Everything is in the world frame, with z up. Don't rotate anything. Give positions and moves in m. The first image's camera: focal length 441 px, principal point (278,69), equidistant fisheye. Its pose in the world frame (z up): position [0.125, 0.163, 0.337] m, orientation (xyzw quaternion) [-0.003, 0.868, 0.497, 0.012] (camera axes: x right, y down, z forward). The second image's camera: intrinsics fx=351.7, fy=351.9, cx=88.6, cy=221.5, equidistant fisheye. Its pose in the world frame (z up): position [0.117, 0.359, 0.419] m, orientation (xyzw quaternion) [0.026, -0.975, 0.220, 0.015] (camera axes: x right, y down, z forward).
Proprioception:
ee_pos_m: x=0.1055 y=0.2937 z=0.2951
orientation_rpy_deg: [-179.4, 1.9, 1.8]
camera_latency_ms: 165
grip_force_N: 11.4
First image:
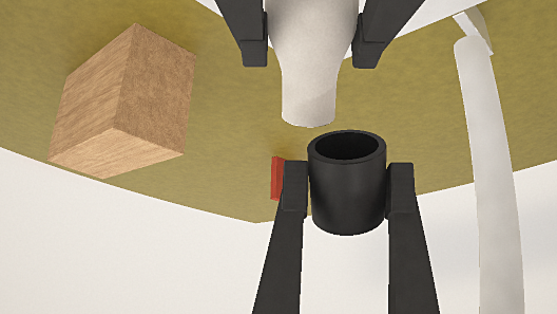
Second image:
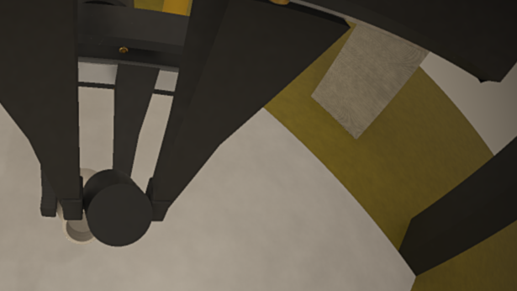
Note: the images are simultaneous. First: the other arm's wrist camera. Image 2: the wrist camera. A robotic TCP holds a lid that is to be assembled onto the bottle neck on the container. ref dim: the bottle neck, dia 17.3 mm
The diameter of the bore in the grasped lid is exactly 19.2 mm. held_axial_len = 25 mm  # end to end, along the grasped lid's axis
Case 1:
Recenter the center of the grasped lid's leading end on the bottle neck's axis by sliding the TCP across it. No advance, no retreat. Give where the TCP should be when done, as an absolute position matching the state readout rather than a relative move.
x=0.1165 y=0.3045 z=0.2841
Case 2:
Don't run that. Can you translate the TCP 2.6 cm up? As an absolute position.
x=0.1055 y=0.2937 z=0.3211
